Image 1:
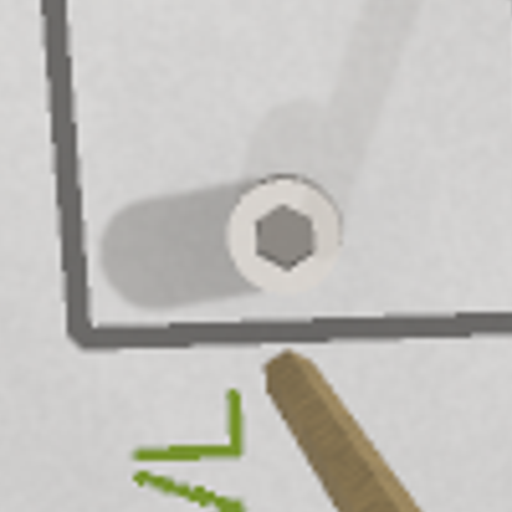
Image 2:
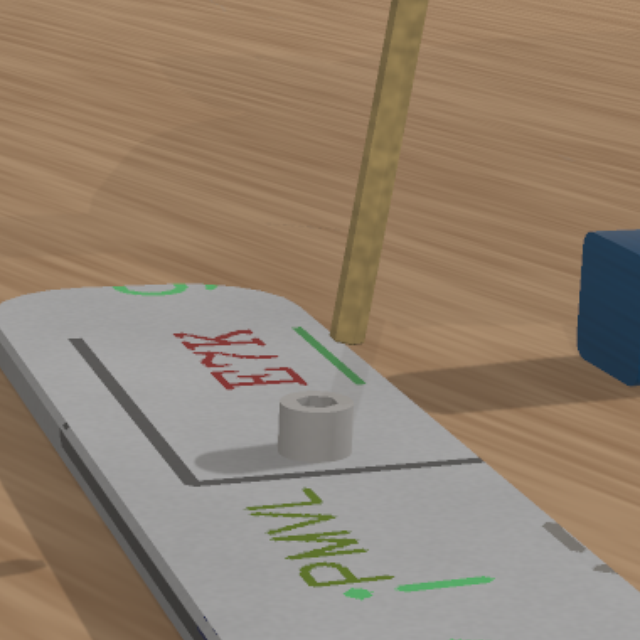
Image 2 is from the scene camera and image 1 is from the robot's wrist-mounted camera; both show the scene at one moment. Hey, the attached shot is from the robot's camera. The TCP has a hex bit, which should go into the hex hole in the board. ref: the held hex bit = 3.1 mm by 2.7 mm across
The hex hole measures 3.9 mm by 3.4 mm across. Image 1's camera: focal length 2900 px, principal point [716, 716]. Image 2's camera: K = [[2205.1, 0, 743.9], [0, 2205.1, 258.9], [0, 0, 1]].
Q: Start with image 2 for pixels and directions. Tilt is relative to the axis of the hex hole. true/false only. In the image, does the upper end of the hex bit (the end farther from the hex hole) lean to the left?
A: false
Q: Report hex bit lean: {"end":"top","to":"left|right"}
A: {"end":"top","to":"right"}
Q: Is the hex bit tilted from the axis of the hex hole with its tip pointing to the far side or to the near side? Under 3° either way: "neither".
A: neither
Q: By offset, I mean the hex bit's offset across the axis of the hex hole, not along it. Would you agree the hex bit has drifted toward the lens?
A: Yes
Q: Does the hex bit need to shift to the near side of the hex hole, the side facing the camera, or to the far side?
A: far
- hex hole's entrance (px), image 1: [284, 237]
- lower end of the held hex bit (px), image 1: [288, 375]
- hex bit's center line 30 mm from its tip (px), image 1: [351, 470]
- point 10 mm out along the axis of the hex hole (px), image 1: [277, 253]
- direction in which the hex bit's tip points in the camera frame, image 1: [-0.24, -0.26, 0.94]
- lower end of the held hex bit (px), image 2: [346, 341]
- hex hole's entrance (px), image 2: [316, 401]
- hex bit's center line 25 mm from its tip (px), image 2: [398, 63]
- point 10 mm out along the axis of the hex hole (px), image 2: [321, 295]
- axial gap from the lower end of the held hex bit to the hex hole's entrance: 8 mm
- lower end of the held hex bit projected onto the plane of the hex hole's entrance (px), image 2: [342, 424]
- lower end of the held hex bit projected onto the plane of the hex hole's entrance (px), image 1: [293, 357]
